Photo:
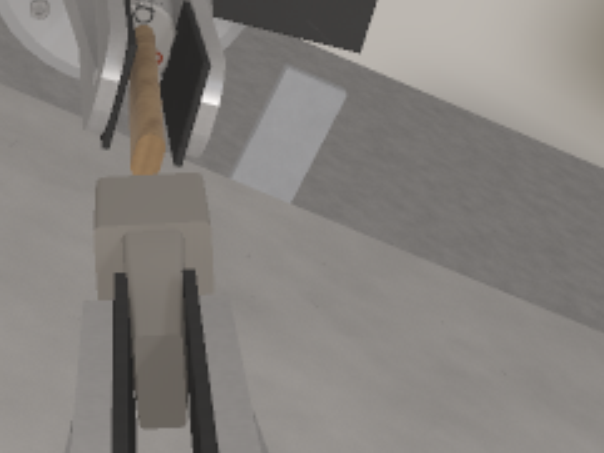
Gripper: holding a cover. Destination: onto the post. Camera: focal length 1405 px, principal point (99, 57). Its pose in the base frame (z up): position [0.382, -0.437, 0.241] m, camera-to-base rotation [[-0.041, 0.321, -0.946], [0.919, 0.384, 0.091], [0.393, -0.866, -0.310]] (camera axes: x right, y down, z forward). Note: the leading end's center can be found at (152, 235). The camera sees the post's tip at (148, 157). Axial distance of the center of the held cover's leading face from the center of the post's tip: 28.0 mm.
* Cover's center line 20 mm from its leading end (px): (156, 308)
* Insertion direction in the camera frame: [0.01, -0.26, 0.97]
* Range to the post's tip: 19.4 cm
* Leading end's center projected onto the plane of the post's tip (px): (148, 157)
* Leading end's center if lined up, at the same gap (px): (152, 235)
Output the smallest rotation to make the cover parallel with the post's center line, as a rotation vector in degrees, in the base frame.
[0, 0, 0]
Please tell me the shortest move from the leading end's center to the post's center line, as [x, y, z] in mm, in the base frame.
[0.0, 0.0, -0.1]
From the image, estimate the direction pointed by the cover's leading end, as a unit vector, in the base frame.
[-1.00, 0.00, -0.07]
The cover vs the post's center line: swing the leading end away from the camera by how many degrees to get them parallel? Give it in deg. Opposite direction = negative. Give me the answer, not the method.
0
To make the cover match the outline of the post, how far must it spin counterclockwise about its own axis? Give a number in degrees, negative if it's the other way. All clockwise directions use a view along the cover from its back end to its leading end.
-18
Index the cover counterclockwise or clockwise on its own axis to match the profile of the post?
Clockwise
